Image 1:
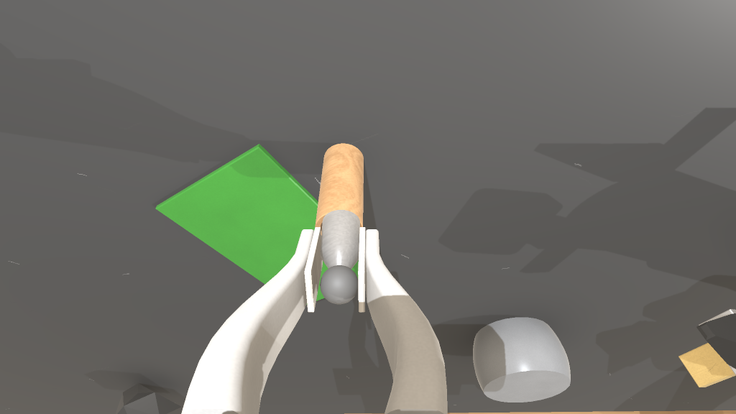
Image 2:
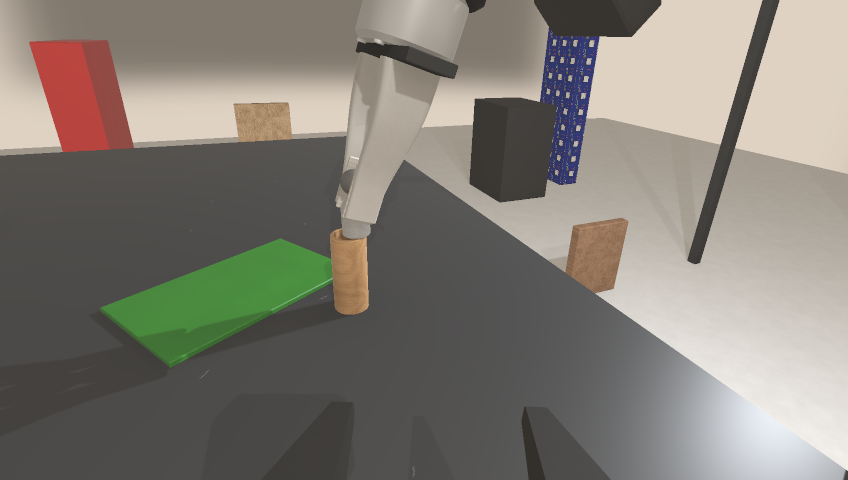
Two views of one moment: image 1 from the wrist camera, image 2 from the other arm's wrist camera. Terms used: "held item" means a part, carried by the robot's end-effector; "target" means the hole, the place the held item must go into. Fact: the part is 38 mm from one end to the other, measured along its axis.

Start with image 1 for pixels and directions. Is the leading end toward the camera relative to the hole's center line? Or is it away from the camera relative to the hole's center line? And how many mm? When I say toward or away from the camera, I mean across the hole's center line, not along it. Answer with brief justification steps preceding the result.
Image 1: leading end at (341, 221), hole at (339, 228)
Image 2: leading end at (356, 233), hole at (348, 234)
Let g be the gap along the axis, d the offset away from image 1's camera, and s the offset to the right in image 1
s ≈ 0.8 mm
In image 1 it looks -2.9 mm out along the axis: 0.74 g + 0.67 d = -2.9
In image 2 it looks 4.9 mm across the axis (right is positive): -1.0 d + 0.1 s = 4.9
Solving: g = 0.4 mm, d = -4.8 mm
So: toward, 4.8 mm

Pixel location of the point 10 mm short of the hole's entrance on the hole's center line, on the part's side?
(337, 246)

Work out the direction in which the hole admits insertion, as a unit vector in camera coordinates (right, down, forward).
[0.00, -0.71, 0.71]

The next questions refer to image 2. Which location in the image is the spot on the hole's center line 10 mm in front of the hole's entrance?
(347, 218)

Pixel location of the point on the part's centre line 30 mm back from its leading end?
(353, 183)

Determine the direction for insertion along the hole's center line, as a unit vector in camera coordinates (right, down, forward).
[-0.03, 0.91, 0.41]

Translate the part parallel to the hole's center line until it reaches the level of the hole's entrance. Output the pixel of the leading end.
(356, 234)

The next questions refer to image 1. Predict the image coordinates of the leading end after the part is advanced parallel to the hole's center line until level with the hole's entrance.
(341, 221)
